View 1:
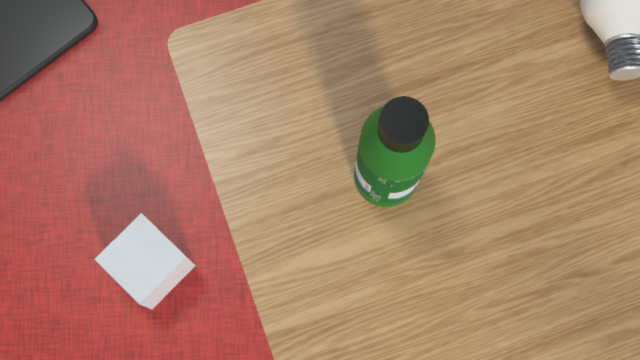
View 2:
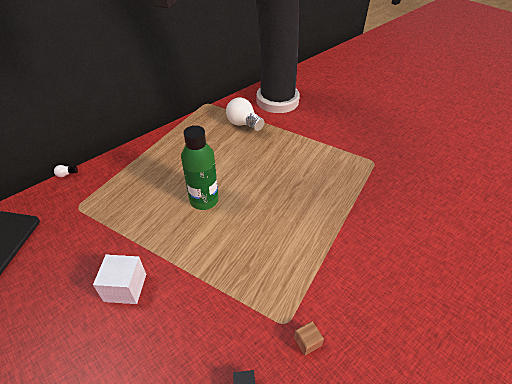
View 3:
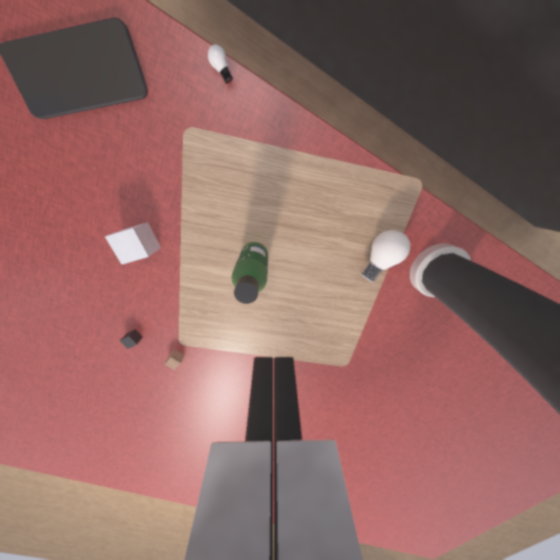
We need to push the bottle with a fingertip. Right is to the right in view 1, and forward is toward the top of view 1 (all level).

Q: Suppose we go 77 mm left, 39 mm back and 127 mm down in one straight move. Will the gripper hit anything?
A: No
